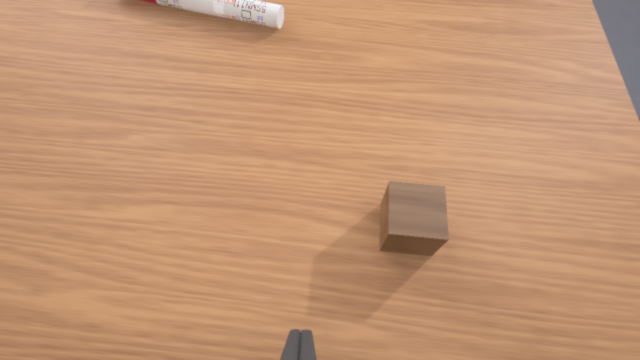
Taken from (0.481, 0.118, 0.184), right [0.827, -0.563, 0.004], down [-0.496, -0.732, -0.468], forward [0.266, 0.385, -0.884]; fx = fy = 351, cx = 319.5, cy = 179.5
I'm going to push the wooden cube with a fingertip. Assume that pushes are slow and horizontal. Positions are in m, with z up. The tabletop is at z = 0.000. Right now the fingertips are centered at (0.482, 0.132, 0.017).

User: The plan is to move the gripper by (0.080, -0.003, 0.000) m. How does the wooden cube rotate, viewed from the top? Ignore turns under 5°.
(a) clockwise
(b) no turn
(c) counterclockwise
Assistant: c
